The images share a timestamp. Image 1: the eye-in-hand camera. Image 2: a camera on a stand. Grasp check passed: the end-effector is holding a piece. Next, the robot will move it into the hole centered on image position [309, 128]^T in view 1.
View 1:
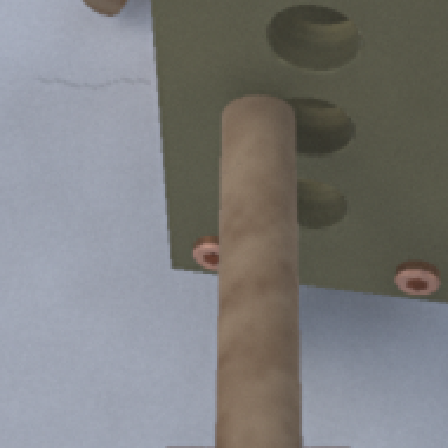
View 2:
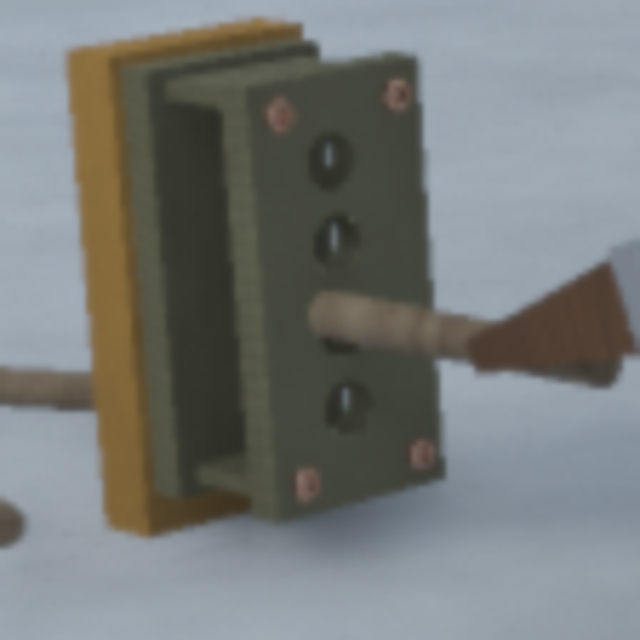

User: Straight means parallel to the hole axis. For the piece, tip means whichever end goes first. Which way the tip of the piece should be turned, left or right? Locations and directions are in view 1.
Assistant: It should be turned to the right.

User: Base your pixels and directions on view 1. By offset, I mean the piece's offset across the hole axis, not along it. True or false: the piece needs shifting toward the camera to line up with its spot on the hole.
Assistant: False

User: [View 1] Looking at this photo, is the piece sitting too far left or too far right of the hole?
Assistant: It's sitting too far left.
